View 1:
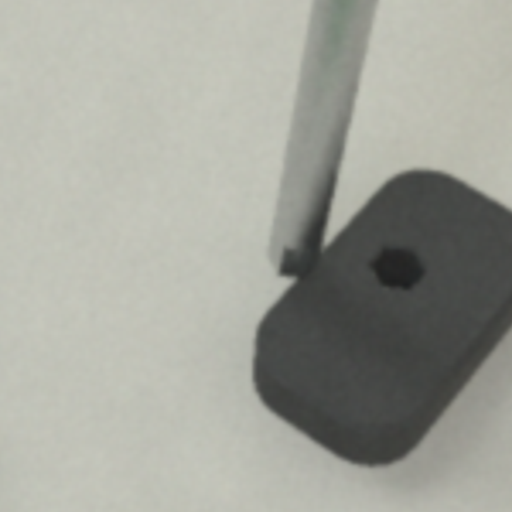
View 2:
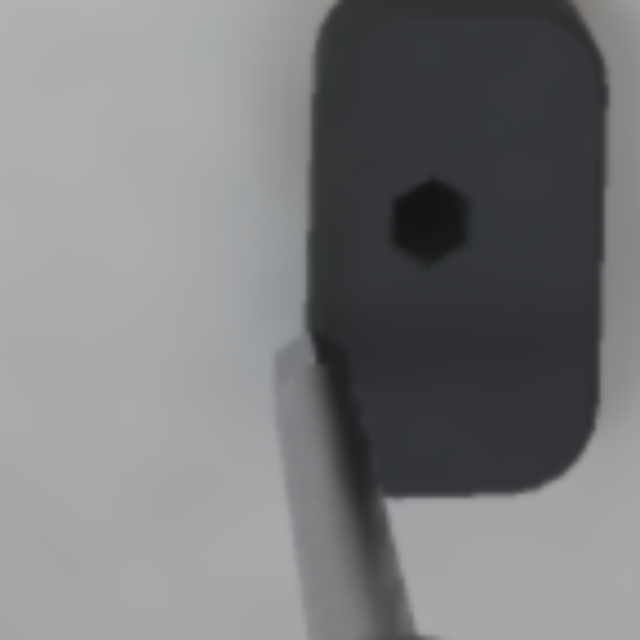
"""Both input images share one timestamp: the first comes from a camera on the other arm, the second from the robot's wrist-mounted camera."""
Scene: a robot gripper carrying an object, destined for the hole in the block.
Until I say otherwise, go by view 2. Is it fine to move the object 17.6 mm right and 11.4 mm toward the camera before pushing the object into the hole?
Not yet. Tilt the object's back end 2° left and 3° away from the camera, pivoting on its tip. Roll it 2° clockwise, as seen from its back end. Then make that move, and guide it straight in.
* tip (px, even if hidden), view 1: (292, 261)
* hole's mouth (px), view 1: (398, 267)
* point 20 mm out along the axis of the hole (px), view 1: (411, 204)
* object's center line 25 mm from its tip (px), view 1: (309, 176)
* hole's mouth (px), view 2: (431, 223)
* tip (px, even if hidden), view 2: (309, 369)
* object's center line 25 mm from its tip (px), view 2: (329, 470)
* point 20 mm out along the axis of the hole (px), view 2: (451, 297)
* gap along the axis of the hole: 5.3 mm
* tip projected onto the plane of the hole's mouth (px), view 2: (307, 348)
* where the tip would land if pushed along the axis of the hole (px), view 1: (290, 277)
